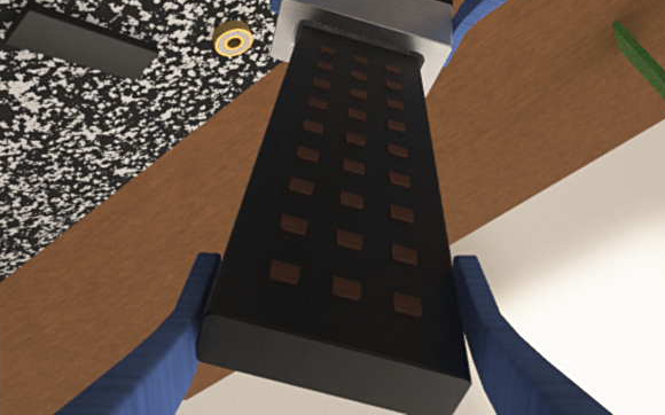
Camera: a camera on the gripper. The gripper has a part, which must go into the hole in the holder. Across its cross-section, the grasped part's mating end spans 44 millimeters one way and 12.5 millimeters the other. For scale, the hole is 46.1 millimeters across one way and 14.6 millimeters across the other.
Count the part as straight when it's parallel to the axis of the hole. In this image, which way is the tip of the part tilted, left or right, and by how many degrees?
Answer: Left, 2.7 degrees
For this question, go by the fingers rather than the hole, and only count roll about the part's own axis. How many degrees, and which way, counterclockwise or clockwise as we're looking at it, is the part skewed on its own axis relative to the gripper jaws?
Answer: 15.8 degrees clockwise
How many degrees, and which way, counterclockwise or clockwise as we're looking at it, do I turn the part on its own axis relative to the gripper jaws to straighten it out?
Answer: 15.8 degrees counterclockwise
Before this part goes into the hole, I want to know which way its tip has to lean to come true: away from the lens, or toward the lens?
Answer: Toward the lens
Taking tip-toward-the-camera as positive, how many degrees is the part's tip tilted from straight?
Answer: -19.0 degrees
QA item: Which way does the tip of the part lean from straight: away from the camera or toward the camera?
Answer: The tip leans 19.0° away from the camera.
